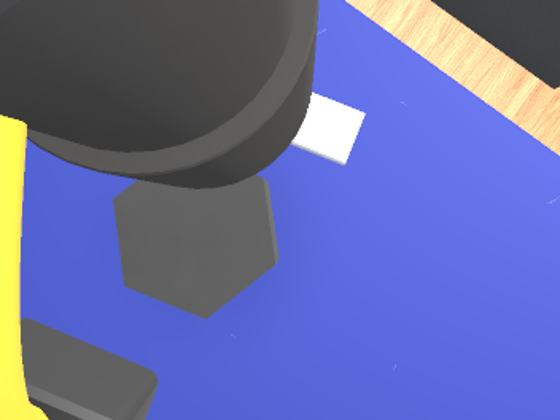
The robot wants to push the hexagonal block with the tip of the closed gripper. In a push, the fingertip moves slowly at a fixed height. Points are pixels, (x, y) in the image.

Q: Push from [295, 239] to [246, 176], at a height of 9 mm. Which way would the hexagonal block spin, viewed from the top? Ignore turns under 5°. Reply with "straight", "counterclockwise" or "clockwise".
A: counterclockwise
